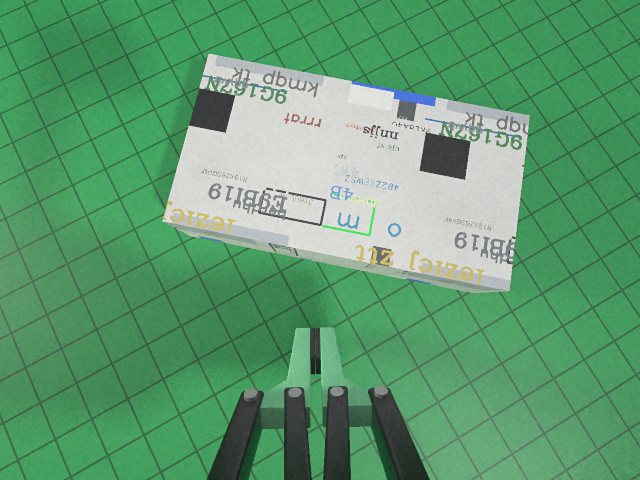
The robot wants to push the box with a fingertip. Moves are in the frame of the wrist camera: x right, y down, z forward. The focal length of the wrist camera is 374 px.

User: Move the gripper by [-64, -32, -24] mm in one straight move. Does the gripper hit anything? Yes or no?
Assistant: No
